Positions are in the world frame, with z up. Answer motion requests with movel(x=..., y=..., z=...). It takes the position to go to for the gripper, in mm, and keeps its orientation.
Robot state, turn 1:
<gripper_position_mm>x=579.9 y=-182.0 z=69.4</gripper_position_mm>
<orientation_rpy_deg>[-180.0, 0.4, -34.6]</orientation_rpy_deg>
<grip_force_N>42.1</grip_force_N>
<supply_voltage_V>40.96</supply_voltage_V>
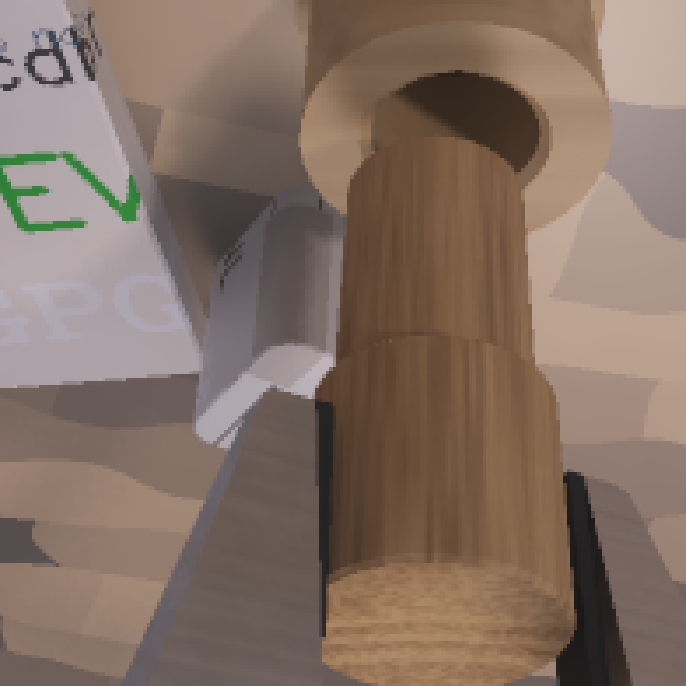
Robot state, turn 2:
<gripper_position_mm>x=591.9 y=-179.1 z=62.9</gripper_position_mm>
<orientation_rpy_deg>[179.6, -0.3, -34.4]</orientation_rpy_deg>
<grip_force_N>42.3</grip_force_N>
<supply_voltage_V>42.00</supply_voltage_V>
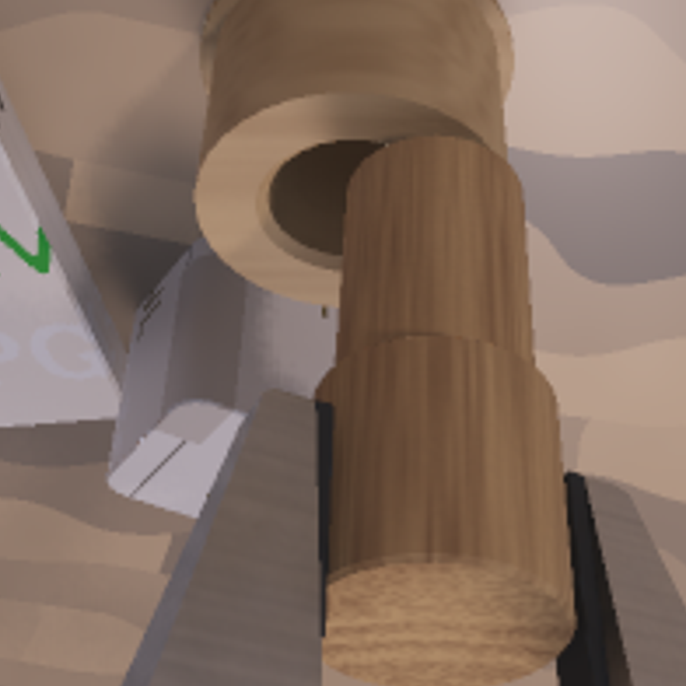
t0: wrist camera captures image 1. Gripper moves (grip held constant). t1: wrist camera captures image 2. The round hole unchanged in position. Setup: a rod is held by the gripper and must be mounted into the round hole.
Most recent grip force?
42.3 N
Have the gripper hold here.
movel(x=591.9, y=-179.1, z=62.9)
